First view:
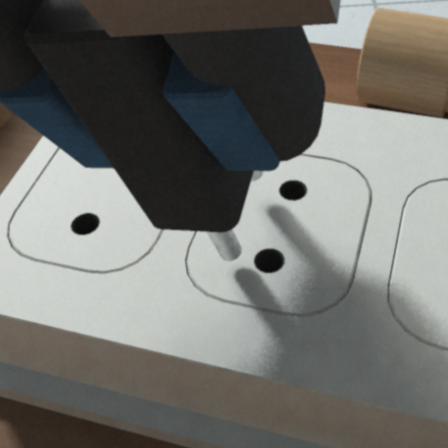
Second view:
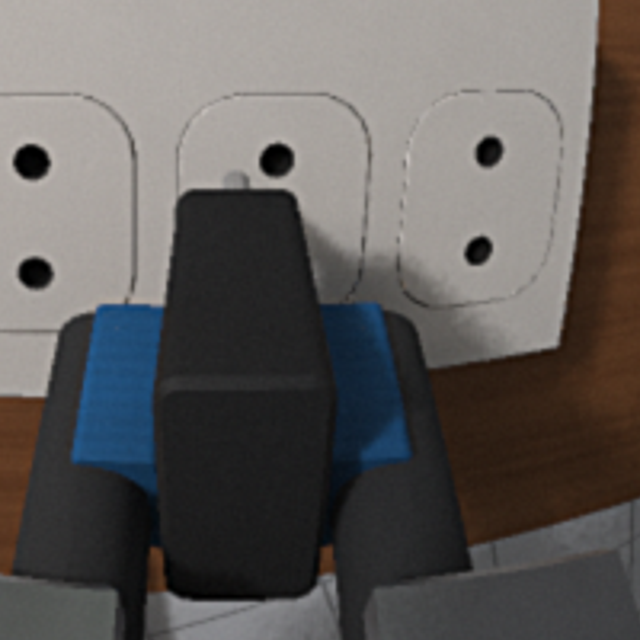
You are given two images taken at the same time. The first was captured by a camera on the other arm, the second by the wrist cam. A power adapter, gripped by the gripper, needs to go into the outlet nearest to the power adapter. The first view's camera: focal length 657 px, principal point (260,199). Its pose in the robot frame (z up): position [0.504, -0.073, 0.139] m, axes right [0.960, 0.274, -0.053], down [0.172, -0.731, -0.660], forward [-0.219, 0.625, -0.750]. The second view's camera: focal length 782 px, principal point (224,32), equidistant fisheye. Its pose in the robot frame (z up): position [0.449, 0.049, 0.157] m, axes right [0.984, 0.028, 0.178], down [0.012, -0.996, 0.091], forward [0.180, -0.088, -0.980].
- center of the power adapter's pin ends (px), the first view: (243,212)
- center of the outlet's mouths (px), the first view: (281,223)
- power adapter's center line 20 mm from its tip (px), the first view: (212,147)
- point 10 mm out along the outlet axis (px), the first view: (280,190)
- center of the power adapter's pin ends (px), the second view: (235,235)
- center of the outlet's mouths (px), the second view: (274,215)
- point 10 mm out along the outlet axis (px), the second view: (290,235)
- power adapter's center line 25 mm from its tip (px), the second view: (238,320)
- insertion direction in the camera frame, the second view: [-0.18, -0.09, 0.98]
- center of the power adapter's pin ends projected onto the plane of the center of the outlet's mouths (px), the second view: (230,227)
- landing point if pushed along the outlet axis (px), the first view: (244,224)
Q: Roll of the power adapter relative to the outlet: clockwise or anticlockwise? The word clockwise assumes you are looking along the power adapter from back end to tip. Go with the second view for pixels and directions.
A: anticlockwise
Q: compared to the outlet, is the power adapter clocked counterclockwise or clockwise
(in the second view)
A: counterclockwise
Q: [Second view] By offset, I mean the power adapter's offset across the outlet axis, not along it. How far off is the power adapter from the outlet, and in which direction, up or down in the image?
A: 1.7 mm down
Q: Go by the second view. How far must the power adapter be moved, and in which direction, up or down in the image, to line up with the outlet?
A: 1.7 mm up
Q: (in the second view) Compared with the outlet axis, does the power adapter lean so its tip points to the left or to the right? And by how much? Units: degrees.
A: right, 10 degrees
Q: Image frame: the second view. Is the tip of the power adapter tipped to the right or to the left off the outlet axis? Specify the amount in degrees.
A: right, 10 degrees
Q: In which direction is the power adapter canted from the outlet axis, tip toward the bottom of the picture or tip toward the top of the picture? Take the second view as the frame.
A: up
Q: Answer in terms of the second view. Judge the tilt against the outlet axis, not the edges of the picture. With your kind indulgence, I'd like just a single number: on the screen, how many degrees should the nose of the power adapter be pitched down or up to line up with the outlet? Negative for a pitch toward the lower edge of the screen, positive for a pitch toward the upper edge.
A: -7°
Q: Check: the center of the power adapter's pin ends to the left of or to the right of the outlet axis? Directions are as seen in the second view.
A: left
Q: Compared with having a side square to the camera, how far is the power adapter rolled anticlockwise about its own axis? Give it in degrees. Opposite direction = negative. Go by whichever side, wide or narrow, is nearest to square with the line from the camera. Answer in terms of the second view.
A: -2
